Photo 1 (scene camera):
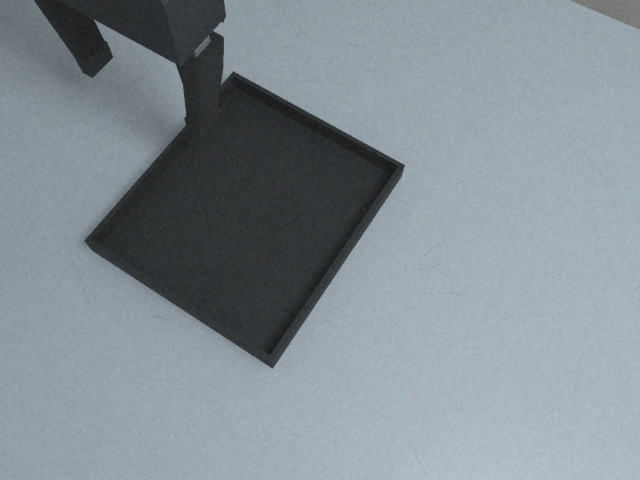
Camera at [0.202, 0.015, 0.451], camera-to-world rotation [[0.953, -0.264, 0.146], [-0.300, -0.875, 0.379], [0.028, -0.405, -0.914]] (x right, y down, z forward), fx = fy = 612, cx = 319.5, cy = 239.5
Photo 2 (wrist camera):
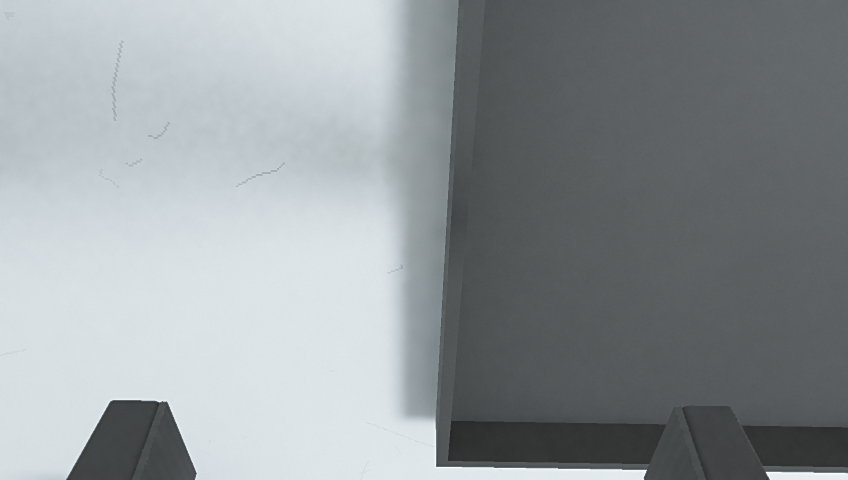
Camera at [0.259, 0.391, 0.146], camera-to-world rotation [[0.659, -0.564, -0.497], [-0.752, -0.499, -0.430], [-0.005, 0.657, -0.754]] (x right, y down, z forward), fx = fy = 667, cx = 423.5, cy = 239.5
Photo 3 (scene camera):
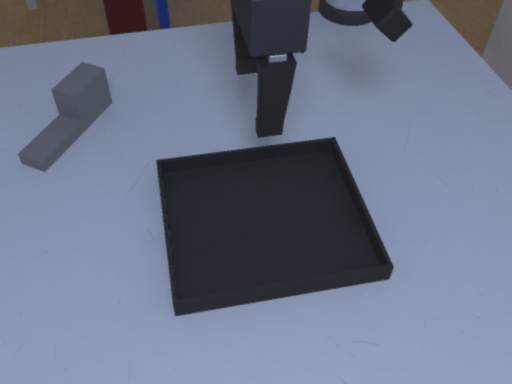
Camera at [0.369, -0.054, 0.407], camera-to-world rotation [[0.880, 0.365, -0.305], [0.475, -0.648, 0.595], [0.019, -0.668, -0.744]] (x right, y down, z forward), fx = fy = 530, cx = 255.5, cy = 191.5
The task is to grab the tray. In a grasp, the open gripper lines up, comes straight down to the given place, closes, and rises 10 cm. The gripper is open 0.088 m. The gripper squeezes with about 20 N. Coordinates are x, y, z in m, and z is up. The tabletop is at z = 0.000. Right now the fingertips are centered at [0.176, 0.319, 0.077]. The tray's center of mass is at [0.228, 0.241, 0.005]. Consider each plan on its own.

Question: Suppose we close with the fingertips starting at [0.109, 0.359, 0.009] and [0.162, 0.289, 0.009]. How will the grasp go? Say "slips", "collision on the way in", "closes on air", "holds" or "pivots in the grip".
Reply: holds

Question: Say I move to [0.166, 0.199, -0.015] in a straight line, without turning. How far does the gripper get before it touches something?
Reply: About 0.094 m

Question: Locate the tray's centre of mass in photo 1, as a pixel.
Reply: [251, 210]
